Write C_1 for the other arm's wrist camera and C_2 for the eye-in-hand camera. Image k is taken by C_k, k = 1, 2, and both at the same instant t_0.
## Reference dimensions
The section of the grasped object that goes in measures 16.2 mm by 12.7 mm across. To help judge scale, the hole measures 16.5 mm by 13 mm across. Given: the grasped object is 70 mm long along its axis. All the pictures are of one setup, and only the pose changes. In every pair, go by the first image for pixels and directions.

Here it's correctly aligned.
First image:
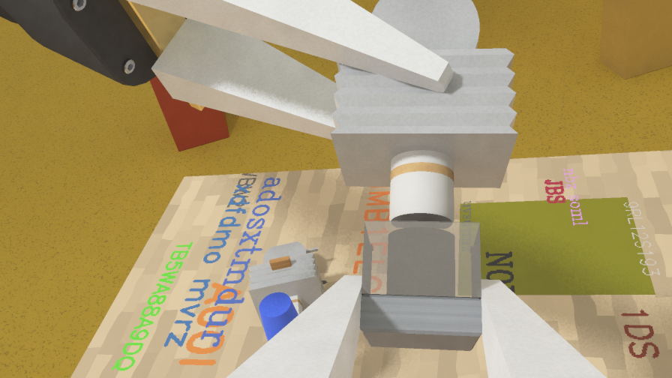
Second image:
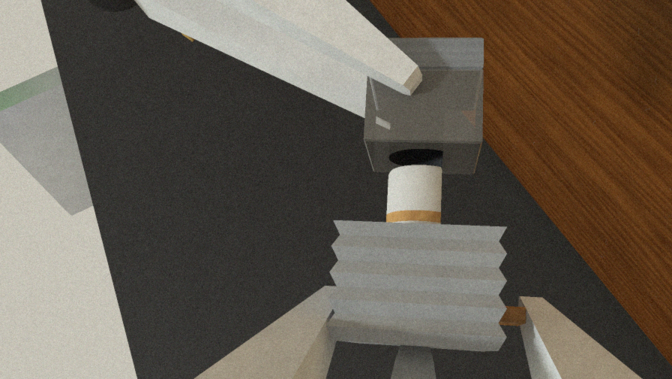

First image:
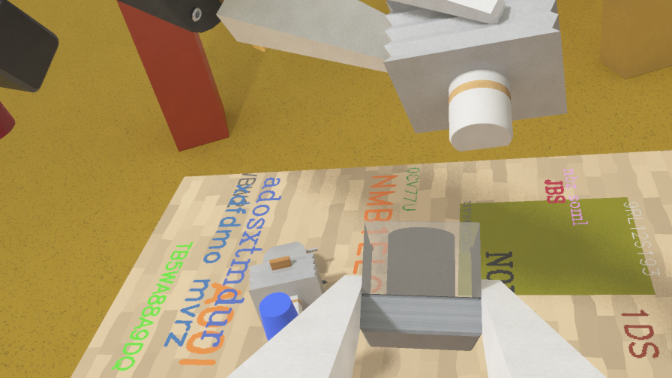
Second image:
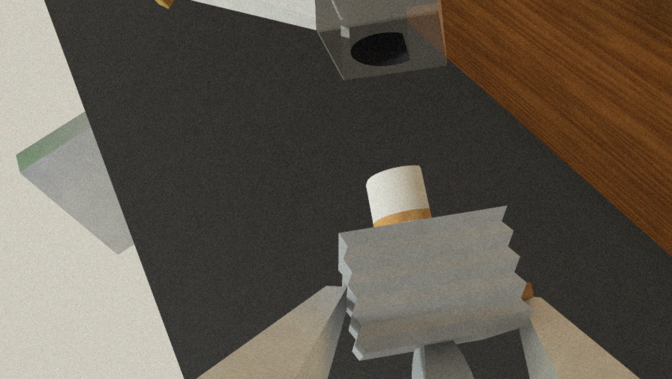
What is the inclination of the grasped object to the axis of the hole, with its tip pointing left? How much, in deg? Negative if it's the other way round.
0

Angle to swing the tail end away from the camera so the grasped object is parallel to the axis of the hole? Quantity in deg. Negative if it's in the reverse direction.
-7

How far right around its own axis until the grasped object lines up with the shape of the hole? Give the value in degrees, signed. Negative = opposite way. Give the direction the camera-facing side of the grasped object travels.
+14

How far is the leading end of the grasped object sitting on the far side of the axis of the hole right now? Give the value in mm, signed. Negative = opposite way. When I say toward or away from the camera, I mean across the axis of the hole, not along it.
-0.4

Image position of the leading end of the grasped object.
[480, 139]

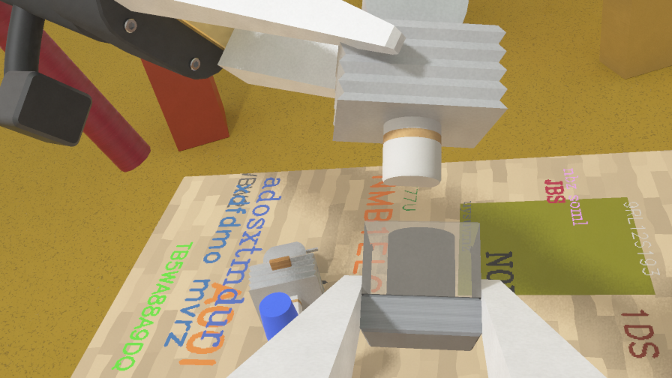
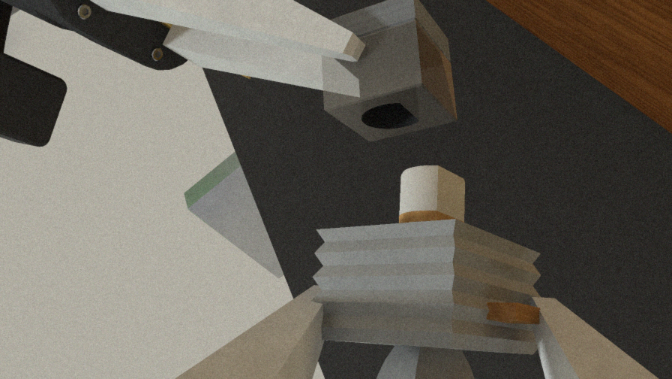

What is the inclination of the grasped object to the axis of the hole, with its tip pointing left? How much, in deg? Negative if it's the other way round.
0

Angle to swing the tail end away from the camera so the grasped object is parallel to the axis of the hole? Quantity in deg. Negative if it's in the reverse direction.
+8

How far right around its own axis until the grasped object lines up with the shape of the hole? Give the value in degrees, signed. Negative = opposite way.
-10

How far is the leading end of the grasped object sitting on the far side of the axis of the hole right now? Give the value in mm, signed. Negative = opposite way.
+10.7

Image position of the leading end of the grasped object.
[411, 182]

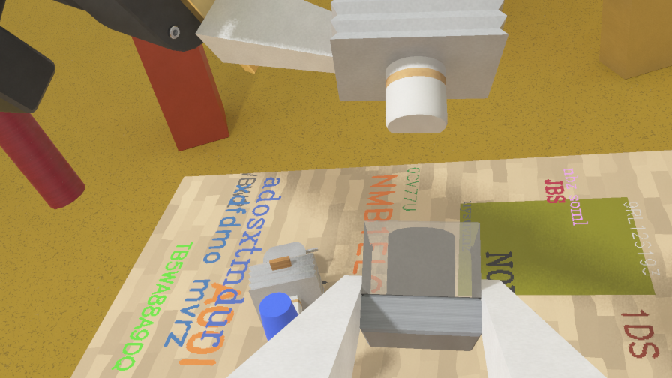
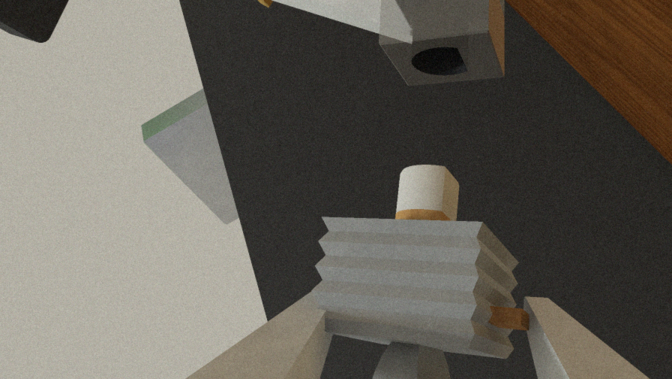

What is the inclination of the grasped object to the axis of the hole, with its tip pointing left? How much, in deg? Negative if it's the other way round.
-2

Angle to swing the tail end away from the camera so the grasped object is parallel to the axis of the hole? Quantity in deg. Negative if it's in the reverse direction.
+3

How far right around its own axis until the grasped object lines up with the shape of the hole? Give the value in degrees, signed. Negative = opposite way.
-3

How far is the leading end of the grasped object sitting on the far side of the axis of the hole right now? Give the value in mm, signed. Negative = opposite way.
-1.3

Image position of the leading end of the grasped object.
[416, 126]
